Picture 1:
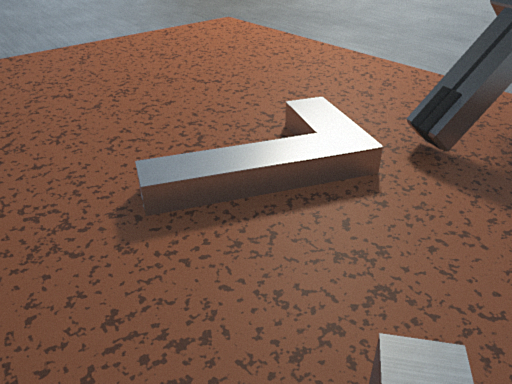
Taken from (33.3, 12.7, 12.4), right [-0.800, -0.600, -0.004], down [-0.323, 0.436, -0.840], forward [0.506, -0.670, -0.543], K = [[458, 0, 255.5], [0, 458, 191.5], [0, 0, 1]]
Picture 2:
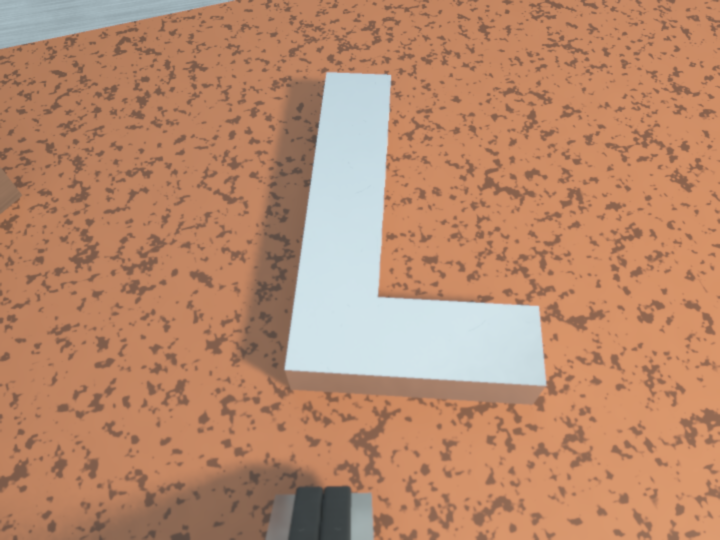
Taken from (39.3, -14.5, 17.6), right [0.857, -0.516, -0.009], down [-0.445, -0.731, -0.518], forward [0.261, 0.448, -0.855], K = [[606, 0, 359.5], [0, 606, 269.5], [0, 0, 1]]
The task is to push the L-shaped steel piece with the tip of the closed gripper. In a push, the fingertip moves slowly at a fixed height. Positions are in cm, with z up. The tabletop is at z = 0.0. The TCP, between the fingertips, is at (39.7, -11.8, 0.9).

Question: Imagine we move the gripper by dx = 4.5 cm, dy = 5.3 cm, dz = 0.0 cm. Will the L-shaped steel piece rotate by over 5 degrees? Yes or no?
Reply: No

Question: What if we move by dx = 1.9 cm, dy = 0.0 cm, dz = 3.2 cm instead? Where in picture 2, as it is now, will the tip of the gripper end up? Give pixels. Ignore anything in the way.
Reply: (390, 450)
